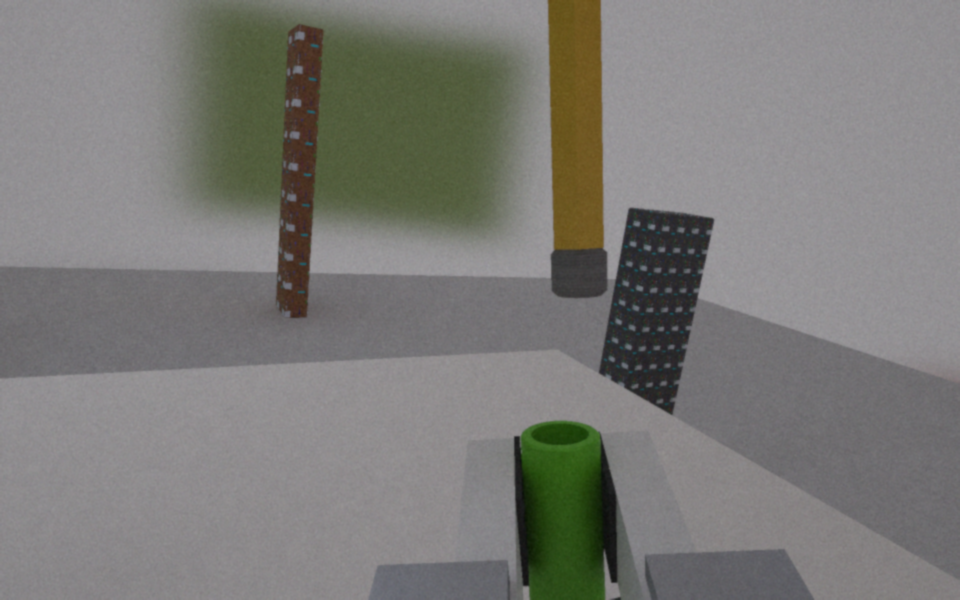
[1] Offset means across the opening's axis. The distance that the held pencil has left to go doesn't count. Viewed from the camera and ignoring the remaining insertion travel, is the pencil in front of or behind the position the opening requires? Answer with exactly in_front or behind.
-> in_front

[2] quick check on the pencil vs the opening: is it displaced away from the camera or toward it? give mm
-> toward the camera, 2 mm

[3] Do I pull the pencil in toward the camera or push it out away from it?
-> Push it out away from the camera, 2 mm.

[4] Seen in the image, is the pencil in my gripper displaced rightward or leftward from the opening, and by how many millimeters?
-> Rightward, 5 mm
